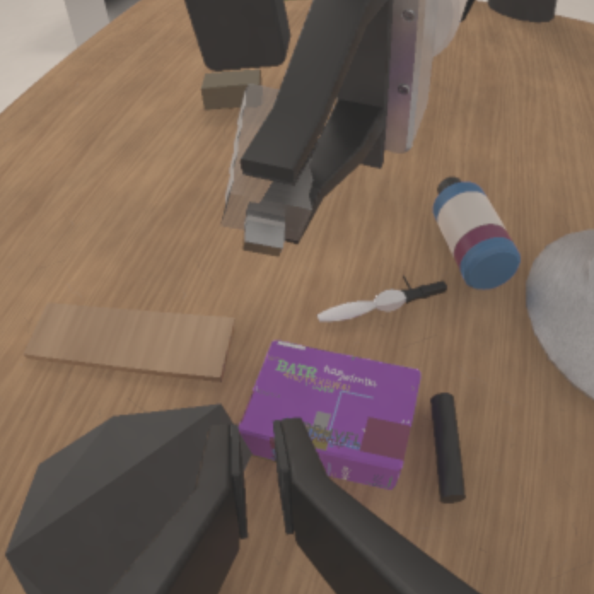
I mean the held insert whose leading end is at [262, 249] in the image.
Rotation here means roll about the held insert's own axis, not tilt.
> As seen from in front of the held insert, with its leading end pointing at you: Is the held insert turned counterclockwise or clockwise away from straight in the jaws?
Clockwise
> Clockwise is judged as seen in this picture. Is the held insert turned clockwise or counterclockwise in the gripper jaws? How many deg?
18° clockwise
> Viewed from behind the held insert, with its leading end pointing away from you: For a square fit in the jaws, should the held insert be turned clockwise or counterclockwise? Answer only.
Clockwise
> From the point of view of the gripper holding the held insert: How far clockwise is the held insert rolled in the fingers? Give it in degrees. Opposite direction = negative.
-18
